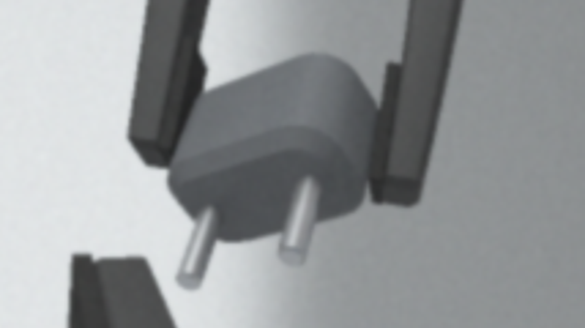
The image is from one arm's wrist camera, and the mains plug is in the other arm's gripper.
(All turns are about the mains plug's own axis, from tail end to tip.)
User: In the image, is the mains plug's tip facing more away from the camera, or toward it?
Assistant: Toward

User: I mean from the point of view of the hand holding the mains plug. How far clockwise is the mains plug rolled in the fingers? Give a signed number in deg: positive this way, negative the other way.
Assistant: 31
